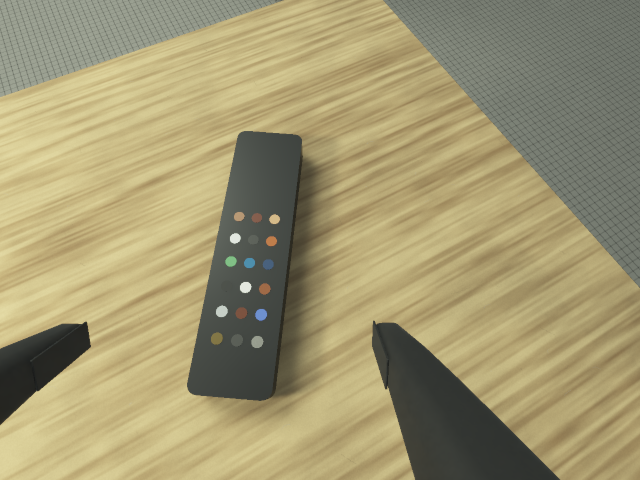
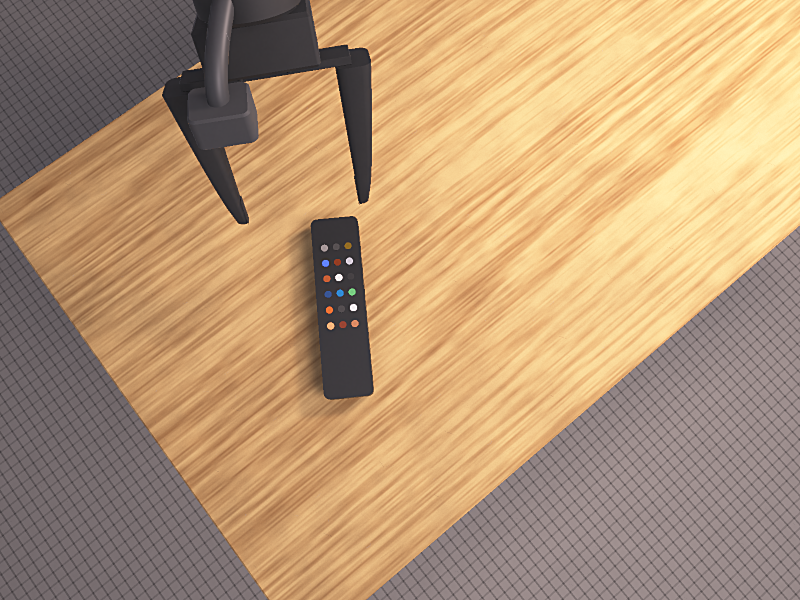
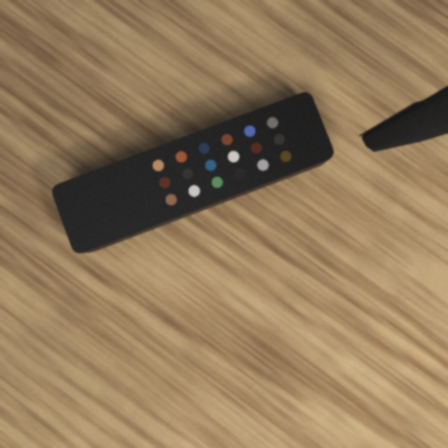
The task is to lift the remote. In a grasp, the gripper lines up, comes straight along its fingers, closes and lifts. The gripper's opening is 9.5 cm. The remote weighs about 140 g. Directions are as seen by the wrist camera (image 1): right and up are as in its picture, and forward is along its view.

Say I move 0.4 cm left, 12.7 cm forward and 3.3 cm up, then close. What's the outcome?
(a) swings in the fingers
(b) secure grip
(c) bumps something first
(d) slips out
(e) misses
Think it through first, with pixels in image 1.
Open fingertips: (203, 237) and (340, 237)
Their height above the table: 0.7 cm
Way in: clear.
The fingers overlap it by 1.8 cm from their tips.
Width at the pads: 4.9 cm
Once gripped, the pads press on it head-on.
Weight: about 140 g
Center of mass: (254, 250)
The pads can hold that.
Answer: b
